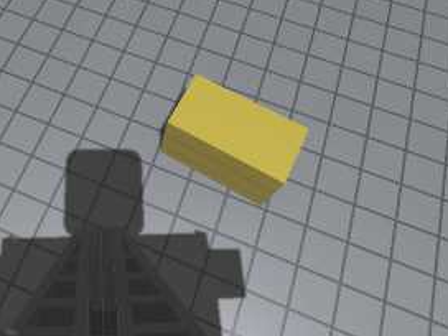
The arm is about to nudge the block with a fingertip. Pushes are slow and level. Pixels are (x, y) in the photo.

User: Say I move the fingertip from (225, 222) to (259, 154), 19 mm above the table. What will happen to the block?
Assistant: It slides, and turns counterclockwise by about 30° (seen from above).
